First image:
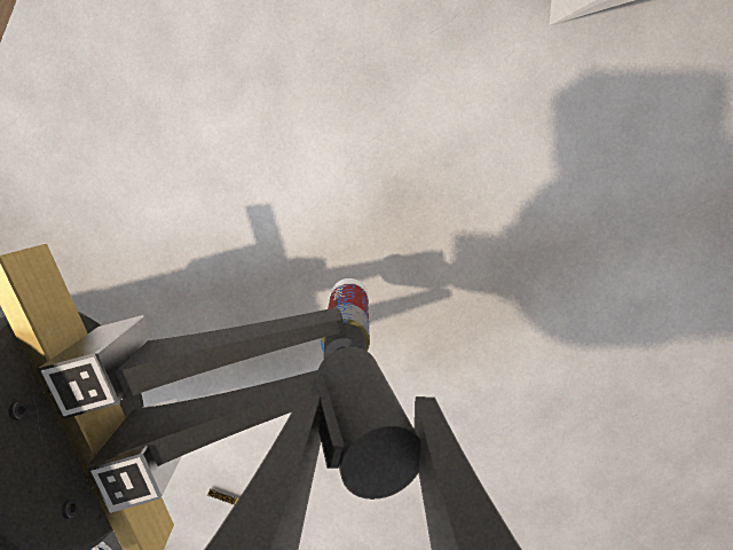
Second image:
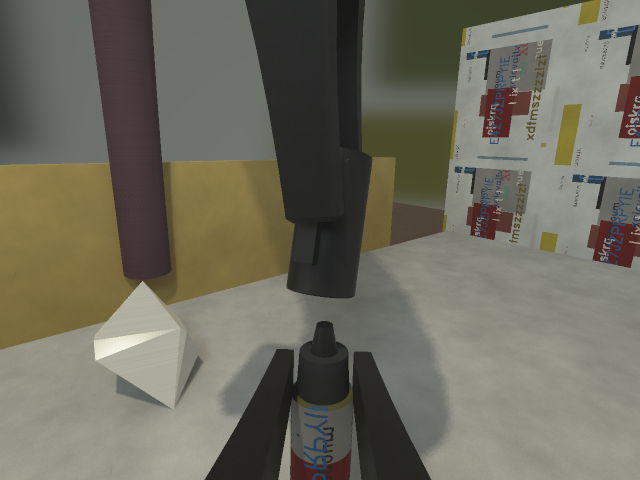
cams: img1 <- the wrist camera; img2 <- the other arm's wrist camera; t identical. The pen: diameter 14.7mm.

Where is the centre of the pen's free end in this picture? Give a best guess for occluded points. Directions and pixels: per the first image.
[342, 367]
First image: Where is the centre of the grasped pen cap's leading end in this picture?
[347, 375]
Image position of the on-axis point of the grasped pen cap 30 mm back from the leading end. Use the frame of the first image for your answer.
[374, 442]
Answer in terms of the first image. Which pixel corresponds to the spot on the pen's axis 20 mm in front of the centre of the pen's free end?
[339, 402]
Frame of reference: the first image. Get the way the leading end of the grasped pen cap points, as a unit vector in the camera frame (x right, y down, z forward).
[-0.26, -0.29, 0.92]
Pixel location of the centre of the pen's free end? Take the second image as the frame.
[324, 324]
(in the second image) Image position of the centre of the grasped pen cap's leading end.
[320, 291]
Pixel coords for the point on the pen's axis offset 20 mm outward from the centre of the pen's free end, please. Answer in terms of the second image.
[326, 251]
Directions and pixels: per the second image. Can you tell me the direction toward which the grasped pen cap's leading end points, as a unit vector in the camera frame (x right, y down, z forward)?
[-0.13, 0.99, -0.01]
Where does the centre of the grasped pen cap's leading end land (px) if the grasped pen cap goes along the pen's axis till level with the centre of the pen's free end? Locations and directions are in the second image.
[319, 320]
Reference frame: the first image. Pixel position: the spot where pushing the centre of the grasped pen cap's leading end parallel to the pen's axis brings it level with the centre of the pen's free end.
[348, 362]
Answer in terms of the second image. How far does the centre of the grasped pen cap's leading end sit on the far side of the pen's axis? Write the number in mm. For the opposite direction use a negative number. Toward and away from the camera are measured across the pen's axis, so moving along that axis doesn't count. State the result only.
2.2
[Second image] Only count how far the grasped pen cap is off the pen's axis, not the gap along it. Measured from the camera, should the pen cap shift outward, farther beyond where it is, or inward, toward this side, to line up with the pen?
Inward
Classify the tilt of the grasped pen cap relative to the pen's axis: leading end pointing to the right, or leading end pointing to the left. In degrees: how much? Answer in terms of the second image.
left, 5.9°
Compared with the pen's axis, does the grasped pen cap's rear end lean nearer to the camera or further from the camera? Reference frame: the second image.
further
